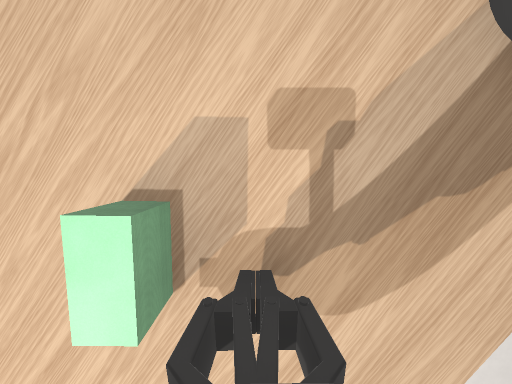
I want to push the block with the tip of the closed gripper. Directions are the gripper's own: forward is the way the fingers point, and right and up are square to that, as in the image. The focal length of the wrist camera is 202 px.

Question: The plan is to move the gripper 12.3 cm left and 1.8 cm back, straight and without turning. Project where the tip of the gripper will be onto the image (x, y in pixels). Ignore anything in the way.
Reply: (22, 312)

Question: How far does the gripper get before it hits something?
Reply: About 3.1 cm
